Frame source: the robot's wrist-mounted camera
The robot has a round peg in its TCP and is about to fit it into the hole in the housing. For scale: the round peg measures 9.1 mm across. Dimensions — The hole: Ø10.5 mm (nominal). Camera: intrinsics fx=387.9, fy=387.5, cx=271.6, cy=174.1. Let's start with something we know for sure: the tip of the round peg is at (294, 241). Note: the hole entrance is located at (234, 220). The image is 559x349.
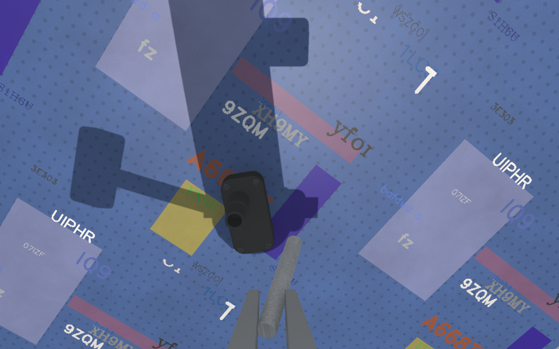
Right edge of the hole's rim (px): (241, 221)
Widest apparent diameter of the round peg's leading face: 14 px
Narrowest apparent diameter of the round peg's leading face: 11 px
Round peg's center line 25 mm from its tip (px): (286, 265)
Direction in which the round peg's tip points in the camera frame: [0.22, -0.36, 0.91]
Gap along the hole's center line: 46 mm
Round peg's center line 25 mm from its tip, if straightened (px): (296, 263)
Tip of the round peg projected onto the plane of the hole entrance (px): (291, 211)

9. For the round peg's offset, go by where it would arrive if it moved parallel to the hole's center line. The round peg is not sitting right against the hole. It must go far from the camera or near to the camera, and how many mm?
Far from the camera, by 10 mm.

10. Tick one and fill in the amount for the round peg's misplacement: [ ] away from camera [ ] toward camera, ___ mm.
Toward camera, 10 mm

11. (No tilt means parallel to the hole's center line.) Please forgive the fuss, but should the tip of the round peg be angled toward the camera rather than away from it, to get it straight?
No

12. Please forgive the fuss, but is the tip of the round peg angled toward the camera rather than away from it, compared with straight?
Yes

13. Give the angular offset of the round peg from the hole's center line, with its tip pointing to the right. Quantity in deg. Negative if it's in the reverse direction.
12.0

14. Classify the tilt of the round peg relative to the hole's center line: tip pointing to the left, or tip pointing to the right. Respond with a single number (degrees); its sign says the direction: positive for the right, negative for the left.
12.0
